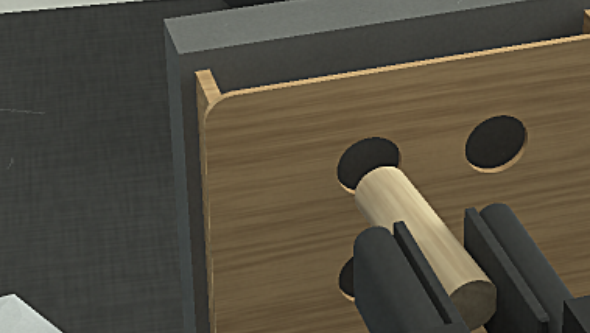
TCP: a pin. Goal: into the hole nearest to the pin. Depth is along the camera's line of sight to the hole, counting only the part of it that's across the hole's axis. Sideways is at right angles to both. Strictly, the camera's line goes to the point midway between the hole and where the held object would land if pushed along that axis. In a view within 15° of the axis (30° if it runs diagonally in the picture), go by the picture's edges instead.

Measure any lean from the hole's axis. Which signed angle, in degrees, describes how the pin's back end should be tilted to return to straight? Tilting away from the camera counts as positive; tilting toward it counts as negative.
-3°
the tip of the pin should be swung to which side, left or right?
right
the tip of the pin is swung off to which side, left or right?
left
